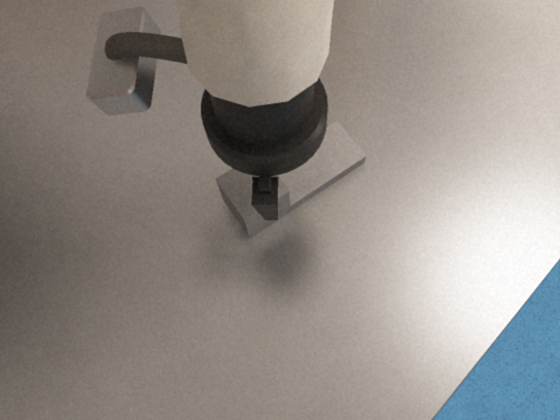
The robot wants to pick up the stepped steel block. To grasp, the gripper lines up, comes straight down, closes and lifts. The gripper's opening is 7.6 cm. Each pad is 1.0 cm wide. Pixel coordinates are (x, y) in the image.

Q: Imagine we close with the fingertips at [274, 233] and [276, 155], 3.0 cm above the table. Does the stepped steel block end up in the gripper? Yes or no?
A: No
